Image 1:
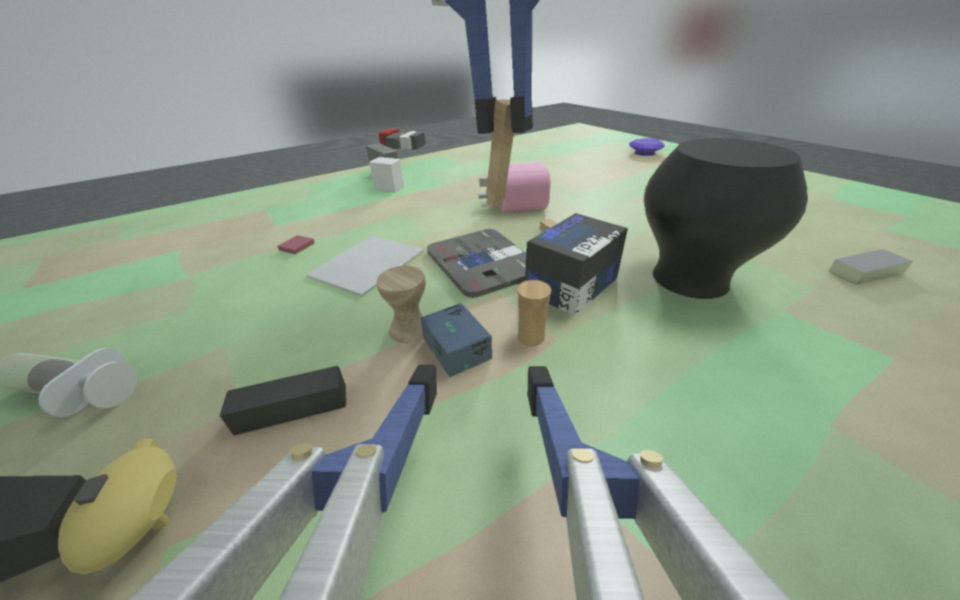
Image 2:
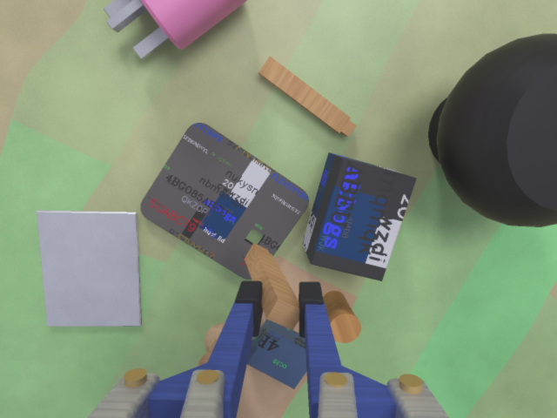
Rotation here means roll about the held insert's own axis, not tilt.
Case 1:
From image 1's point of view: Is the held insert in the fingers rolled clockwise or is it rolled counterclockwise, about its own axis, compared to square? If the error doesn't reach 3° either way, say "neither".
Clockwise
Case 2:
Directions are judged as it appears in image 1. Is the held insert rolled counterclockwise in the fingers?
No
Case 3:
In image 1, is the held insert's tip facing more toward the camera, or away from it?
Away
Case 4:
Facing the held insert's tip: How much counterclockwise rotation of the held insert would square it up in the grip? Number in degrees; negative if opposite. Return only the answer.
-31.0
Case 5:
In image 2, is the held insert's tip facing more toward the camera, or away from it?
Away
